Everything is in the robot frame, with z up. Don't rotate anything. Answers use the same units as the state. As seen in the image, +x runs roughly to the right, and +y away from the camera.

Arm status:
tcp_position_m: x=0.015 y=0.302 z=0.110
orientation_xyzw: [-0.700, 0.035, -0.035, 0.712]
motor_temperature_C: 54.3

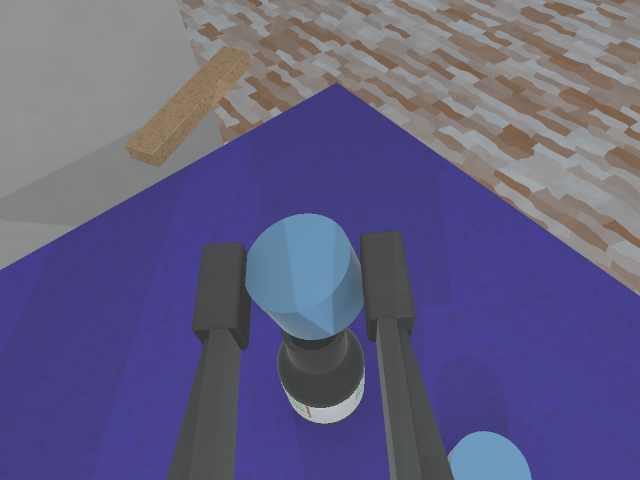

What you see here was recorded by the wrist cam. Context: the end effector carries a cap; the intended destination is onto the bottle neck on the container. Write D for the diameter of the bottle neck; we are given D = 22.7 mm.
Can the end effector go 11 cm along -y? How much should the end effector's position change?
x=0.000 y=-0.110 z=0.000
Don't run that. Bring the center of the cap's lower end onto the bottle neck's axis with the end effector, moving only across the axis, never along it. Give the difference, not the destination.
x=-0.004 y=0.004 z=0.000
